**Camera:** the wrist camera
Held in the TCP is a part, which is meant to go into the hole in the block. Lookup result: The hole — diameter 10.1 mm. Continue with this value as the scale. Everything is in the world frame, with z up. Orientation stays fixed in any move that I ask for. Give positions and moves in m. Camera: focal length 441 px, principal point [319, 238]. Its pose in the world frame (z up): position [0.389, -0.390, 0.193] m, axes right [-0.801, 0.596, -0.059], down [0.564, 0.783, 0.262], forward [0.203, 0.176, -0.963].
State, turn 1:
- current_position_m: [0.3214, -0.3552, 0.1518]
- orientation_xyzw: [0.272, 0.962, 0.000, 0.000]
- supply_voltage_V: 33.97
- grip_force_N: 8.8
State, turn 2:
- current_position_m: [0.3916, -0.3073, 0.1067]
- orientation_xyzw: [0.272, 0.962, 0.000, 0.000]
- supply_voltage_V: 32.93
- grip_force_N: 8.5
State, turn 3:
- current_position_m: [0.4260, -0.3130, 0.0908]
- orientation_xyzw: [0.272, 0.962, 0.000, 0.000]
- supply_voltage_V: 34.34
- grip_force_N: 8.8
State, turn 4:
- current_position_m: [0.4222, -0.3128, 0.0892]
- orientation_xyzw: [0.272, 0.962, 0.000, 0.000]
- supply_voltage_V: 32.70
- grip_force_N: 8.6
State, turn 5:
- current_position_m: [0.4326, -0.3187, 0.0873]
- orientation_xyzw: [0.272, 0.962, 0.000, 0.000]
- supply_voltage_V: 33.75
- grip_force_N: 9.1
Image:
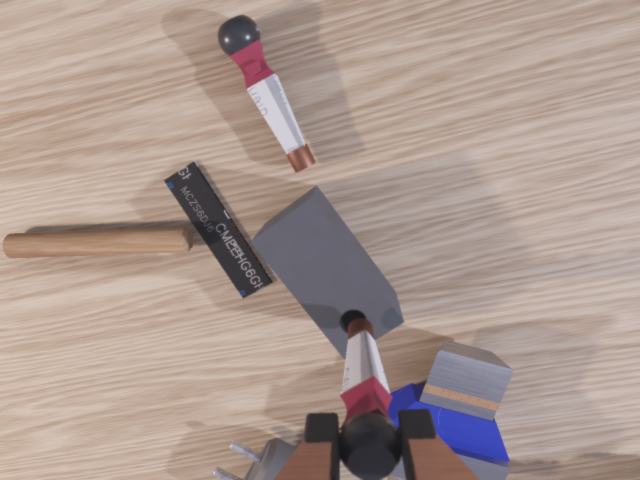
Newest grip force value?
9.1 N

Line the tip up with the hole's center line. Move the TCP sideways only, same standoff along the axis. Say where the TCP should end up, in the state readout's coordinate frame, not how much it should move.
[0.4349, -0.3200, 0.0873]

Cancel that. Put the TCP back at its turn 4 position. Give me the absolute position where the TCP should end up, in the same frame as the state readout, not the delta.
[0.4222, -0.3128, 0.0892]

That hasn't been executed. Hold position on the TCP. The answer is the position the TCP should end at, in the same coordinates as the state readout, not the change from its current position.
[0.4326, -0.3187, 0.0873]
